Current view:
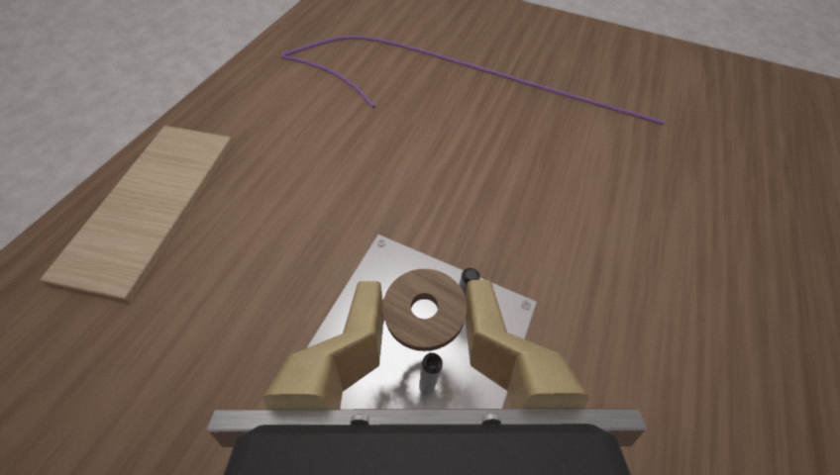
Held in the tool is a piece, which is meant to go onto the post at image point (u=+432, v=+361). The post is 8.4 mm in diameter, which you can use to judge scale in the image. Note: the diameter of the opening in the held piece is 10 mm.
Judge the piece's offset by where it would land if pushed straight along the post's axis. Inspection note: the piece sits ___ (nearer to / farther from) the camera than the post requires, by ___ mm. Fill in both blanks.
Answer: Farther from, 15.7 mm
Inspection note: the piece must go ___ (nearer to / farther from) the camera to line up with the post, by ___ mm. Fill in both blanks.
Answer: Nearer to, 15.7 mm
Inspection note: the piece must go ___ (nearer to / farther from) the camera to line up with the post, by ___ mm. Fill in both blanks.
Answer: Nearer to, 15.7 mm
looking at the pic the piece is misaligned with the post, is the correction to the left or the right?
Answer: to the right
